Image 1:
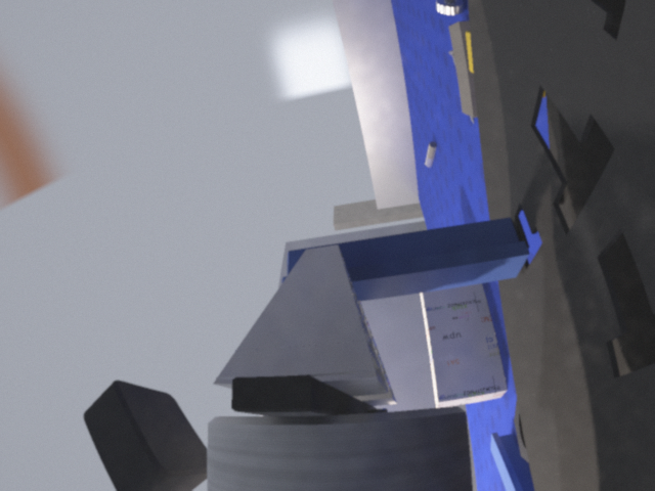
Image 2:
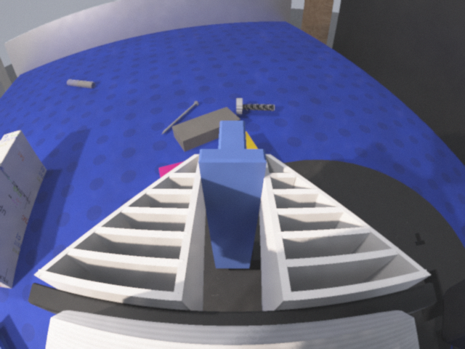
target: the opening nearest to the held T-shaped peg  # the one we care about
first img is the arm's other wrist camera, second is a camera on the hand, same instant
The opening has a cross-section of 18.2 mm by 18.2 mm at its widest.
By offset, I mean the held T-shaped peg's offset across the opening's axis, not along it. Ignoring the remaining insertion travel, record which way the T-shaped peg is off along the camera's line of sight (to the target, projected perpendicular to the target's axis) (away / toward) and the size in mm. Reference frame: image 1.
Away, 6.2 mm
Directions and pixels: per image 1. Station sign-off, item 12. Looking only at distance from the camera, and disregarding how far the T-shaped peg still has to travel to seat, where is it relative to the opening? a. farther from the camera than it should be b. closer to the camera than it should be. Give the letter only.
a
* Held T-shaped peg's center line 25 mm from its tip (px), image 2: (232, 232)
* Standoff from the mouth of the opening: 0.14 cm
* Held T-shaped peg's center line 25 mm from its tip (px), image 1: (448, 254)
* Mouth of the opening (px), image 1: (525, 232)
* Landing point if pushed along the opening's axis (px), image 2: (232, 254)
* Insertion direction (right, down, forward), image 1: [0.97, -0.15, -0.18]
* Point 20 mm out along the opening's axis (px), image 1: (468, 241)
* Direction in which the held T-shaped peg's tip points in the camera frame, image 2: [0.00, 0.66, 0.76]
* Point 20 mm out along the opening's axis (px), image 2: (247, 238)
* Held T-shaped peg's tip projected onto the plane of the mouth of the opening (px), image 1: (520, 243)
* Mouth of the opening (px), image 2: (245, 254)
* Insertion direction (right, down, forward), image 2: [0.00, 0.66, 0.76]
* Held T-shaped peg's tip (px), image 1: (516, 243)
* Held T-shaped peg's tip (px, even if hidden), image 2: (232, 253)
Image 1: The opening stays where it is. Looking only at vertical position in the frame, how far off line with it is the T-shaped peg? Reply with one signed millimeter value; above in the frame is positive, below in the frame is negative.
-3.2 mm
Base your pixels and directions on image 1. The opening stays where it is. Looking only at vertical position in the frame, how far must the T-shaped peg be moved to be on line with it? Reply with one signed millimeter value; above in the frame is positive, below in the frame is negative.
+3.2 mm
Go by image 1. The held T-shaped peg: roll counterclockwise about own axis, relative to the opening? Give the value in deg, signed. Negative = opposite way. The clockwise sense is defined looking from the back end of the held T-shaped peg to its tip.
0
